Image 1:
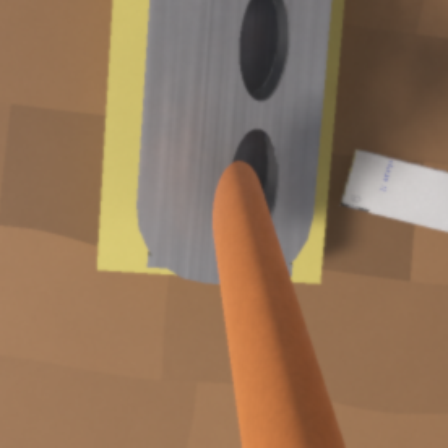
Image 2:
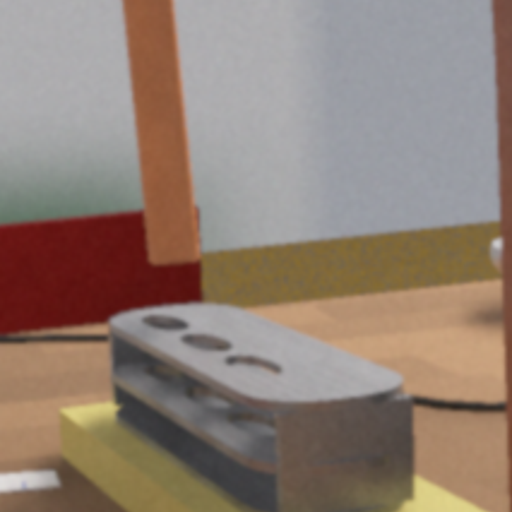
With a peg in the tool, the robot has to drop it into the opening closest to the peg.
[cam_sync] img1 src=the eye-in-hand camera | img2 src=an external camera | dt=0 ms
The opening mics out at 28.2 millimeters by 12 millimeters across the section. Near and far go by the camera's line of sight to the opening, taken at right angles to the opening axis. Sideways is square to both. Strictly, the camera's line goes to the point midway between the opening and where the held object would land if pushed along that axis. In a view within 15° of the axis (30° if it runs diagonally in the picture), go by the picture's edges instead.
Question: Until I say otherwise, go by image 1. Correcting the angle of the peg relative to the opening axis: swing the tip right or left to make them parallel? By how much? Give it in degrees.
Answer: Left, 3°

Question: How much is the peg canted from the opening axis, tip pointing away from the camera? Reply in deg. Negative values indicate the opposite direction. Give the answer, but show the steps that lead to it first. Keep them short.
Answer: Tip at (238, 219)
50 mm back along its center line: (271, 368)
If it were straight, that would be at (273, 323)
The difference has a component of 43.0 px away from the camera
At about 6.58 px/mm, that's 43.0 / 6.58 = 6.5 mm
Its tail end leans asin(6.5 / 50) = 7° that way, so its tip points toward the camera
Final answer: -7

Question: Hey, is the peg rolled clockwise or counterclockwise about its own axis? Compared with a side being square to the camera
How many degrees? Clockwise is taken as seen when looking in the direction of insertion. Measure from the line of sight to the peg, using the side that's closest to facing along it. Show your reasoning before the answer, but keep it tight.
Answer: Across its tip, its midline runs from (218, 219) to (259, 218)
Square to the camera, that would run from (218, 223) to (259, 215)
So it's rolled about 11° clockwise
Final answer: Clockwise, 11°

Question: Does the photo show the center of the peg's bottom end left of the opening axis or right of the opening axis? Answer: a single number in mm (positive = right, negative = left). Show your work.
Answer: Tip at (238, 219), opening at (253, 186)
Gap along the axis ≈ 18.0 mm
Pushed straight in, it lands at (231, 196)
Its miss has a component of 24.5 px left
Scale that way ≈ 4.14 px/mm
Offset = 24.5 / 4.14 = 5.9 mm
Final answer: -5.9

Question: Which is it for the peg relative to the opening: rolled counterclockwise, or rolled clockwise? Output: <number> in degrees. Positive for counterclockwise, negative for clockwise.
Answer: 6
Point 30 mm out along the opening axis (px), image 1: (271, 224)
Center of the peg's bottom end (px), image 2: (174, 262)
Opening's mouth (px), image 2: (165, 322)
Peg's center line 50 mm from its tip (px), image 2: (157, 101)
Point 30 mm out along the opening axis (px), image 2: (160, 227)
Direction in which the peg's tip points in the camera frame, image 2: [0.12, 0.99, 0.11]
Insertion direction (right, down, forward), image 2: [0.08, 0.97, 0.24]
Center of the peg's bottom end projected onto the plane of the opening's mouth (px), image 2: (177, 319)
